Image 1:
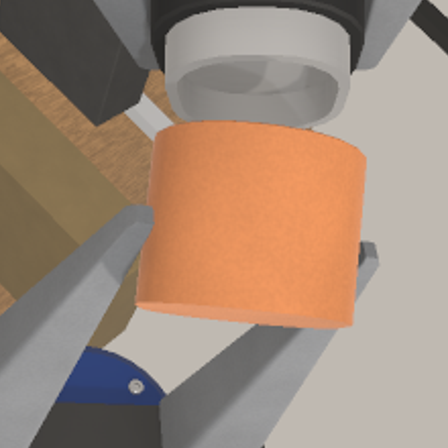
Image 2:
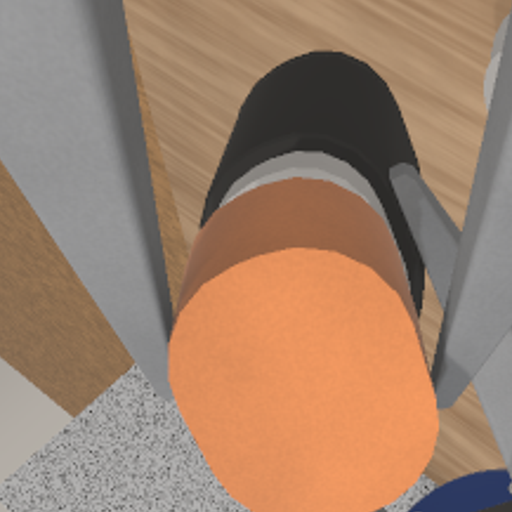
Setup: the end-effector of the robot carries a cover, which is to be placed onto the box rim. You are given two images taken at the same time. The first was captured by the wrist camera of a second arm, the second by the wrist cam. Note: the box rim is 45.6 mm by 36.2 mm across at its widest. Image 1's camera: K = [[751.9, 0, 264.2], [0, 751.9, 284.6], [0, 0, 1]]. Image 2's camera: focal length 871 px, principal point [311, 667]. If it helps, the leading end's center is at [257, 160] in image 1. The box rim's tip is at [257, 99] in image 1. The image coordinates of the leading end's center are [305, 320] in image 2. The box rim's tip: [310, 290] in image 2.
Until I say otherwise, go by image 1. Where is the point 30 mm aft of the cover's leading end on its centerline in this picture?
[243, 308]
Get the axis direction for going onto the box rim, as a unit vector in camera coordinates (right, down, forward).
[0.00, -1.00, 0.10]
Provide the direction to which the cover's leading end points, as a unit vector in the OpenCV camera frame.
[0.10, -0.99, 0.10]
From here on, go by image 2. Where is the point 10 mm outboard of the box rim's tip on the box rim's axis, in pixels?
[306, 313]
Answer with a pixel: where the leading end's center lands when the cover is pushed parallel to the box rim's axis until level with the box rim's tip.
[310, 290]
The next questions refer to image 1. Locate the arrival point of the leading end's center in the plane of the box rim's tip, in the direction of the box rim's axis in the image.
[257, 99]
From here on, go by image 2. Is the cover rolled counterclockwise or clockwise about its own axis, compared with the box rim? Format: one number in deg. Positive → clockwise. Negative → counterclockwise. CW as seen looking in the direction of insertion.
5
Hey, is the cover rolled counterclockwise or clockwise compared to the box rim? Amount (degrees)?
clockwise, 5°
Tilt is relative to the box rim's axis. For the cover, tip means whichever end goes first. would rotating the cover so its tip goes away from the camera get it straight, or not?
no
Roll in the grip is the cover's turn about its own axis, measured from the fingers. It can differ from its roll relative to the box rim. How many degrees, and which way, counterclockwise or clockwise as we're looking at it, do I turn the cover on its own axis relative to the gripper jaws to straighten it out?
23 degrees clockwise
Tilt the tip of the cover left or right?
Right
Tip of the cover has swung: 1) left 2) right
1
